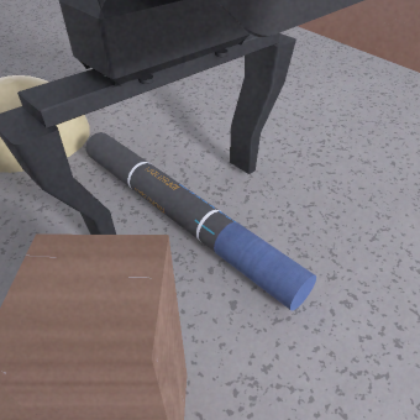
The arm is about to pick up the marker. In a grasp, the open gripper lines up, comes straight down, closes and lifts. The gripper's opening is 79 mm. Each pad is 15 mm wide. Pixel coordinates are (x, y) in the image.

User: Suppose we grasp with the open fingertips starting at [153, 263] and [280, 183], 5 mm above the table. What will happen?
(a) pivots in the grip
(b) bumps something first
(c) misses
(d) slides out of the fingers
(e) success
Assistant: e
